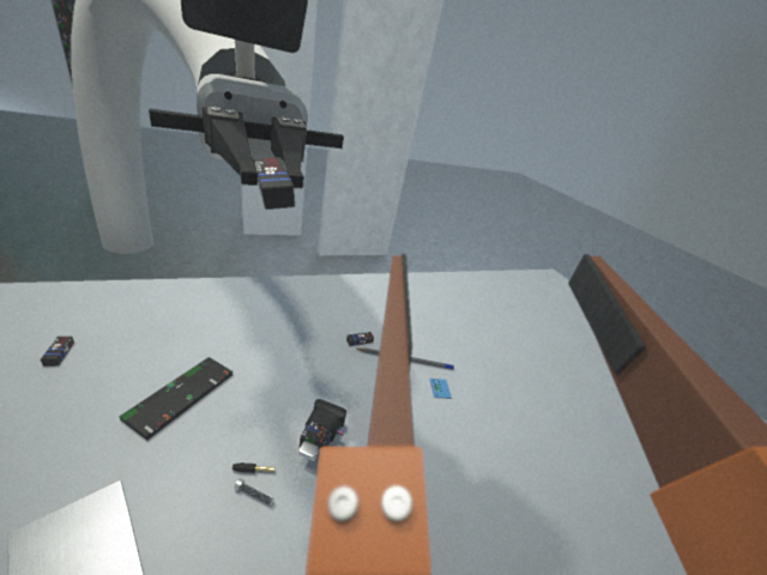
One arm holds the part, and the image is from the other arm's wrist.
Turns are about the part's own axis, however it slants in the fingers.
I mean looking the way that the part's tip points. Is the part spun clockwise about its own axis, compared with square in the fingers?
Yes
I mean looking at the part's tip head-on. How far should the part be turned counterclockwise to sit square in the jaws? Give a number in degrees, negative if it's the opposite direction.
-8
